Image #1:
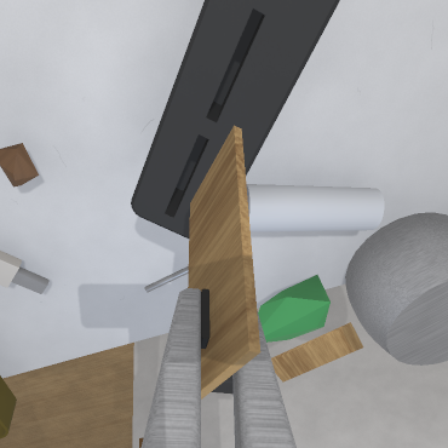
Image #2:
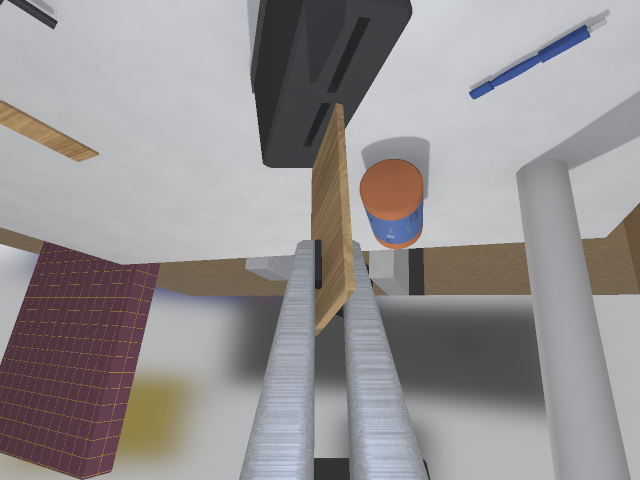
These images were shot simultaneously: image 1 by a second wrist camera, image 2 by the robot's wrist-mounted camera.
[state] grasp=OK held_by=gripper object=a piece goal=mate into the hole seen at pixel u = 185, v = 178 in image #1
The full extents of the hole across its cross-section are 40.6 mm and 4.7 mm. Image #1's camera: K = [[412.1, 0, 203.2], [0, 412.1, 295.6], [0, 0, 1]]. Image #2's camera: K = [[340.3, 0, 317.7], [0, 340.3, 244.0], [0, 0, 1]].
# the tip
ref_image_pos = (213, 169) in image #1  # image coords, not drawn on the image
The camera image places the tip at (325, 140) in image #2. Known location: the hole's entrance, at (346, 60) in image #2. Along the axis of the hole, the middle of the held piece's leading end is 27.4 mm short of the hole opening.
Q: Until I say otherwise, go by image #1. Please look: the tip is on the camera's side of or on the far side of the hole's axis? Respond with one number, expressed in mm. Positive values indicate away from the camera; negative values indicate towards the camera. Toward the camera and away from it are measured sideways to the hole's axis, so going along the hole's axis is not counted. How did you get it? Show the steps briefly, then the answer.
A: Image #1: tip at (213, 169), hole at (185, 178)
Image #2: tip at (325, 140), hole at (346, 60)
Let g be the gap along the axis, d the offset away from image #1's camera, and s the offset to the right in image #1
s ≈ 9.7 mm
In image #1 it looks -7.2 mm out along the axis: 0.37 g + 0.93 d - 0.06 s = -7.2
In image #2 it looks 29.0 mm out along the axis: 0.74 g - 0.61 d - 0.26 s = 29.0
Solving: g = 27.7 mm, d = -18.1 mm
So: -18.1

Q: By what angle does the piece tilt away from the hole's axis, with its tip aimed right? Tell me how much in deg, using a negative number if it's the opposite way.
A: -11

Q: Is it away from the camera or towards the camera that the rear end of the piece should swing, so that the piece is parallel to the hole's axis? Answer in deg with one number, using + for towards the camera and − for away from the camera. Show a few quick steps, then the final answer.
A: Tip at (213, 169)
50 mm back along its center line: (215, 275)
If it were straight, that would be at (199, 230)
The difference has a component of 43.9 px away from the camera
At about 2.96 px/mm, that's 43.9 / 2.96 = 14.8 mm
Its rear end leans asin(14.8 / 50) = 17° that way, so its tip points towards the camera
So: 17

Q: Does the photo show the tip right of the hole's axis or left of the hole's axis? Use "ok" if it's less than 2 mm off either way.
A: right

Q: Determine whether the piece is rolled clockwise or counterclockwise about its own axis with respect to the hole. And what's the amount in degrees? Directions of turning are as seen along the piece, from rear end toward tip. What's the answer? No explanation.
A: 1° clockwise

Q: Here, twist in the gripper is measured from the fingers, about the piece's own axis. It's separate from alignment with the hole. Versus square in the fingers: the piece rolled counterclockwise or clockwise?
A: clockwise
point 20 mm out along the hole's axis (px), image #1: (178, 196)
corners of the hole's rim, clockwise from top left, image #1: (198, 134), (208, 139), (173, 217), (164, 213)
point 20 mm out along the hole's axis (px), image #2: (354, 99)
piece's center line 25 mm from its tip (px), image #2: (326, 180)
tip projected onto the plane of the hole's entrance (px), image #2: (317, 90)
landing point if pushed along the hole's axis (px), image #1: (218, 147)
